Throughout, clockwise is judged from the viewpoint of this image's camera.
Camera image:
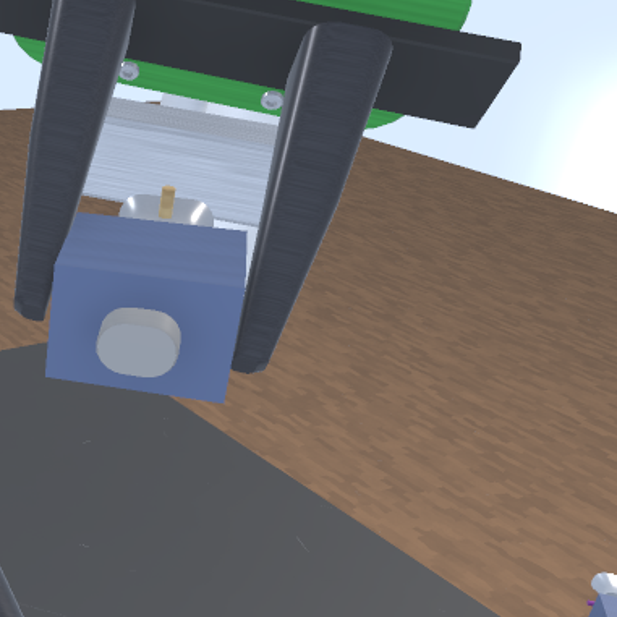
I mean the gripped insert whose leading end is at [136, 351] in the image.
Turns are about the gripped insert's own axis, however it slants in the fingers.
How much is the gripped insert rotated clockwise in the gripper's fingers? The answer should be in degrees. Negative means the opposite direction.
-7
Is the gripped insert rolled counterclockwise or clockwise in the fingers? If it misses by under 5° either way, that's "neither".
counterclockwise
